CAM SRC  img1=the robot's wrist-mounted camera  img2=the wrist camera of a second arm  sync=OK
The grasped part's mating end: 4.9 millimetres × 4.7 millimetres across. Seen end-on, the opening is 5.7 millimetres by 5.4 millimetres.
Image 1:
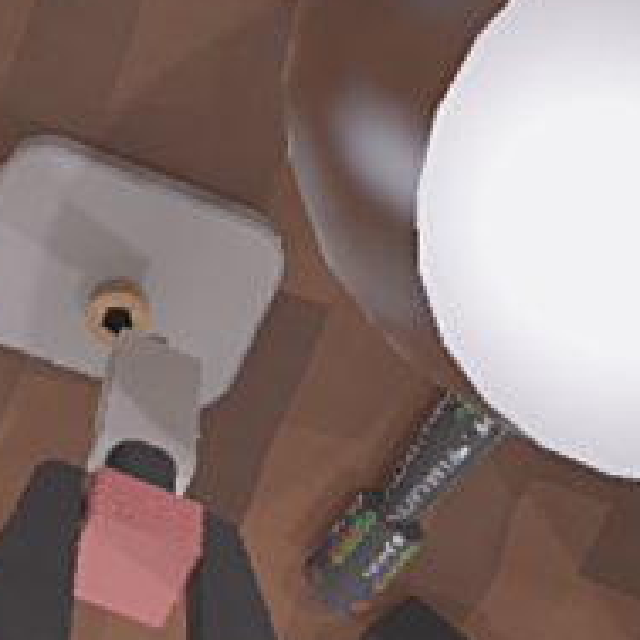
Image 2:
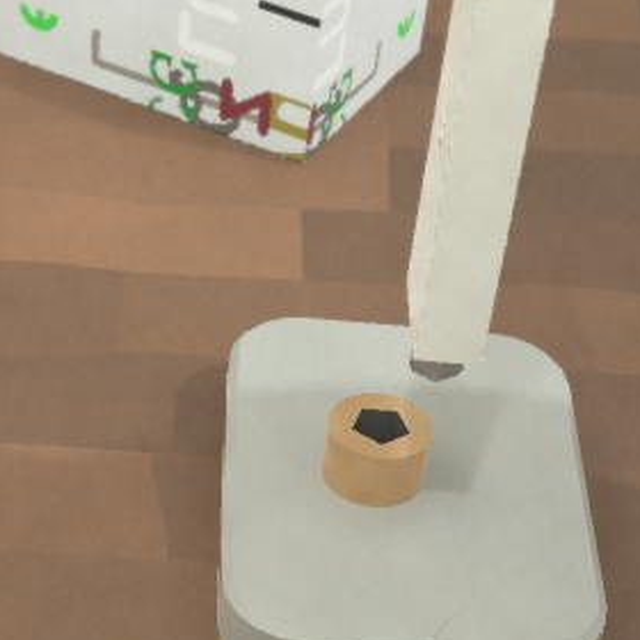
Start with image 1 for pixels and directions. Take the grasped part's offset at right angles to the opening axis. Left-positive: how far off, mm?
-6 mm
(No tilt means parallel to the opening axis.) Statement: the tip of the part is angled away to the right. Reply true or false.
true
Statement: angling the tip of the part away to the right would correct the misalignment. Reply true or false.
false
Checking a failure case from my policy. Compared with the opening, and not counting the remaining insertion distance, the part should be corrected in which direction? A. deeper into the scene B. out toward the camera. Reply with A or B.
A
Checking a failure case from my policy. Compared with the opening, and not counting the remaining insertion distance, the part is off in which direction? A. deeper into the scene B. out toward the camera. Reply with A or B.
B
